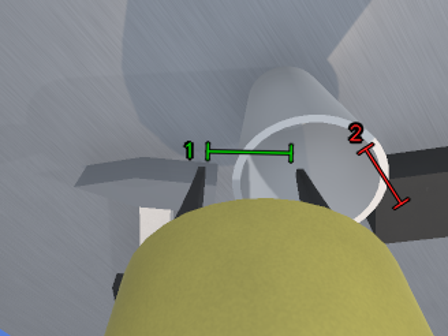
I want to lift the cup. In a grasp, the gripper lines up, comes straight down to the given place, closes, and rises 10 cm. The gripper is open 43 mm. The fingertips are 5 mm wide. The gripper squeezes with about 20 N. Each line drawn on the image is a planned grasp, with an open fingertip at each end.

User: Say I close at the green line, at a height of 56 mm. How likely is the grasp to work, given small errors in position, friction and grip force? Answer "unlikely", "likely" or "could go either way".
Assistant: likely
